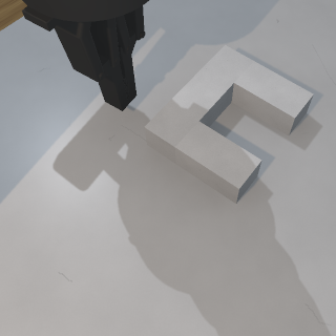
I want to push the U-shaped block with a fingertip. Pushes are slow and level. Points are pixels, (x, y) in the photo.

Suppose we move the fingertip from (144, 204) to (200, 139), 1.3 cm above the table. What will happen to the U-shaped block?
It slides along with almost no turn.
